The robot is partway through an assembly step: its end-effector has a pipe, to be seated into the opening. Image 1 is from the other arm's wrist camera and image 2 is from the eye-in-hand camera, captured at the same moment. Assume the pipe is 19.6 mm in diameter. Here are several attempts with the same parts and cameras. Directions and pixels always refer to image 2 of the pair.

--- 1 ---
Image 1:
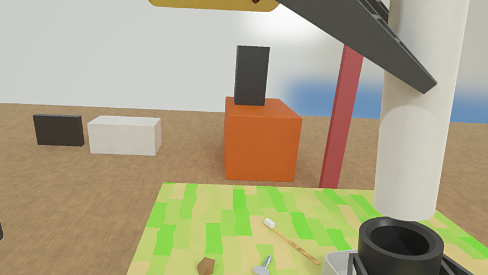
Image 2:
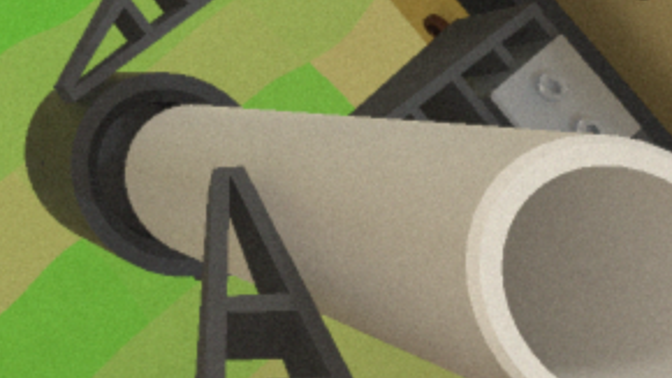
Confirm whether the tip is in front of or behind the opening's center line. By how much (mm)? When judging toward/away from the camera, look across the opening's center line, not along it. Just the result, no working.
0.0 mm

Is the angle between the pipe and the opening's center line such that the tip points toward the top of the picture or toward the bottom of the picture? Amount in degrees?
0°

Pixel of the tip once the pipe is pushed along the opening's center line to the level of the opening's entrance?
x=171, y=172

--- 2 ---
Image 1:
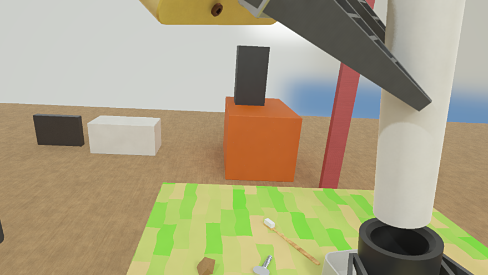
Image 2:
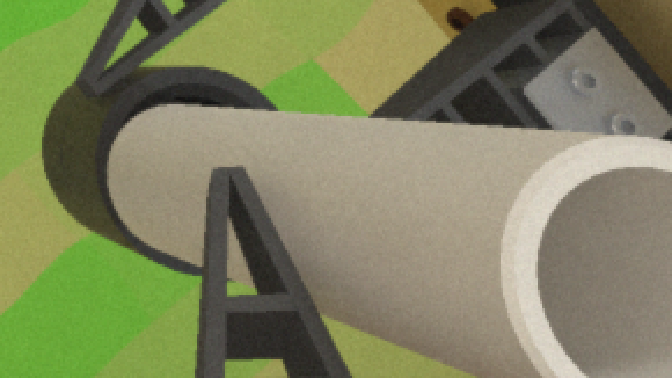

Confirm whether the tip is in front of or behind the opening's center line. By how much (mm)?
In front, 4.5 mm

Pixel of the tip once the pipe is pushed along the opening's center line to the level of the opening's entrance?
x=164, y=175

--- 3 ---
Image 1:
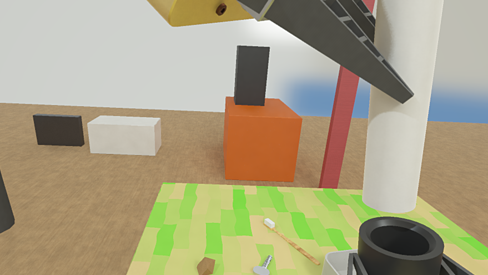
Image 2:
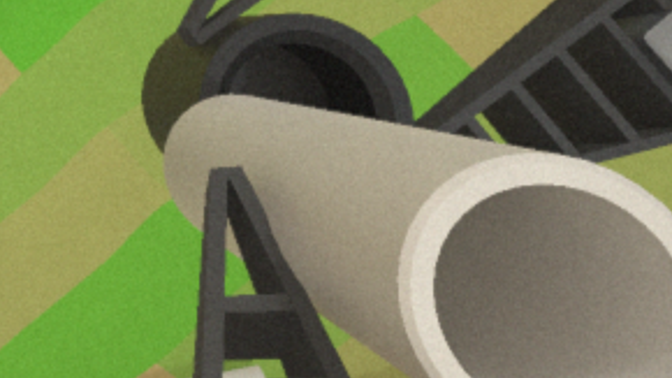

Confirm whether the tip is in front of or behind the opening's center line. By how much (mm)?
In front, 9.6 mm

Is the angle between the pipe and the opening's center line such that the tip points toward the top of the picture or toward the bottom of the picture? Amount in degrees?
Up, 1°

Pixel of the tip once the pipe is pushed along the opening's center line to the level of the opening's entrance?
x=223, y=163
